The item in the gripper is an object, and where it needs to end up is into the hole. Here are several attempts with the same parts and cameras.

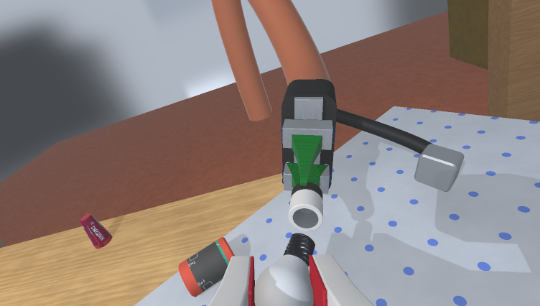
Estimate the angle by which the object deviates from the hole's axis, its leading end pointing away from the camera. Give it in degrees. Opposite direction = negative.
-12
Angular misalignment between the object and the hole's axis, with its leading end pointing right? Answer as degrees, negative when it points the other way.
+14

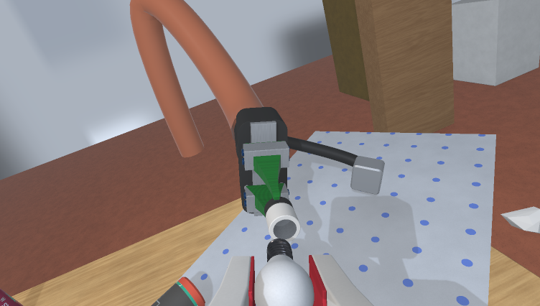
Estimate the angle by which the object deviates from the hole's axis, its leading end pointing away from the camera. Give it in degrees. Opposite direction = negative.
+3
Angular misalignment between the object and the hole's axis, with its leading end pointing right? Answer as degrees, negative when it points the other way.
+6

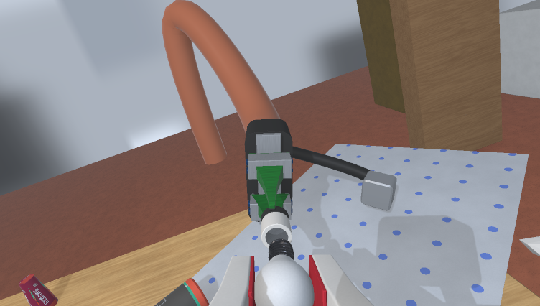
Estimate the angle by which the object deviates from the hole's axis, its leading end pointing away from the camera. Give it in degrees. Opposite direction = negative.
+1
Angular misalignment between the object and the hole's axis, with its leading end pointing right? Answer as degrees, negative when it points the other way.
+1

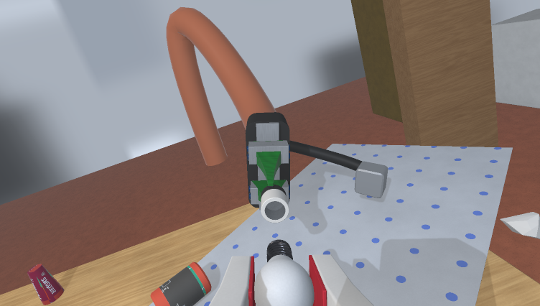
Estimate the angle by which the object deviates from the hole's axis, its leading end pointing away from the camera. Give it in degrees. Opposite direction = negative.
0
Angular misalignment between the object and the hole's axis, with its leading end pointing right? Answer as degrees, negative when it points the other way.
0

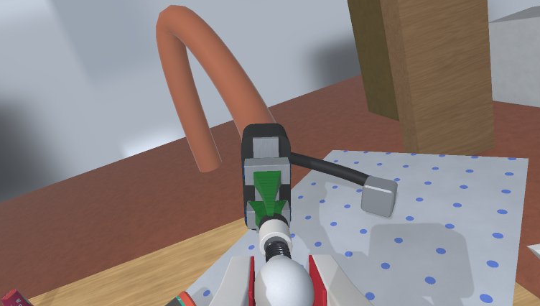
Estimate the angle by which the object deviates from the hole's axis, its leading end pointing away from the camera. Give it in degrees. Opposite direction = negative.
+3
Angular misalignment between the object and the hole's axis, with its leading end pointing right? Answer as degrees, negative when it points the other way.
-1

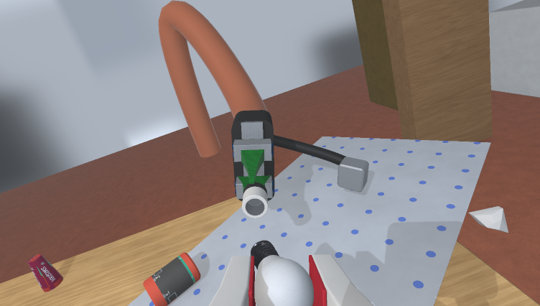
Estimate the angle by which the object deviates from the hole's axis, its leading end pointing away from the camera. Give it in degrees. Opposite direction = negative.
+2
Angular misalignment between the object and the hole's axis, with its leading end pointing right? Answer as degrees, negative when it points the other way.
-18

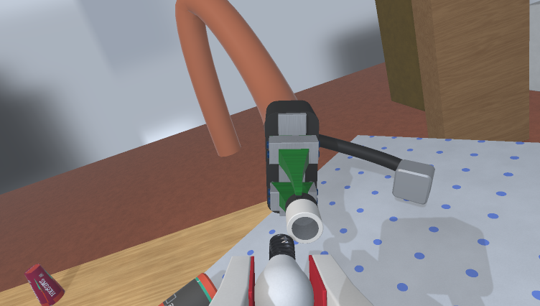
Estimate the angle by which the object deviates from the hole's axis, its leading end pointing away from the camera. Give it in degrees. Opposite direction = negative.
-12
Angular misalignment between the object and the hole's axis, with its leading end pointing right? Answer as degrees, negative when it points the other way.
+1

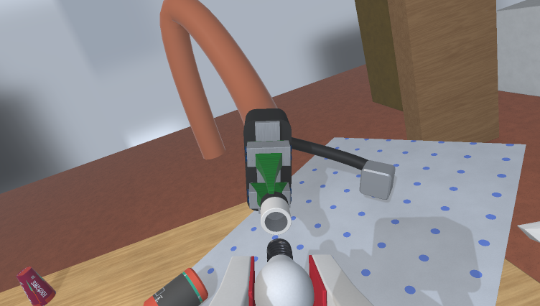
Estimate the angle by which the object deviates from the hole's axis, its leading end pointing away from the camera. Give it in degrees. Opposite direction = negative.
0
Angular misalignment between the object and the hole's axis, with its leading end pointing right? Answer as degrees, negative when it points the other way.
0
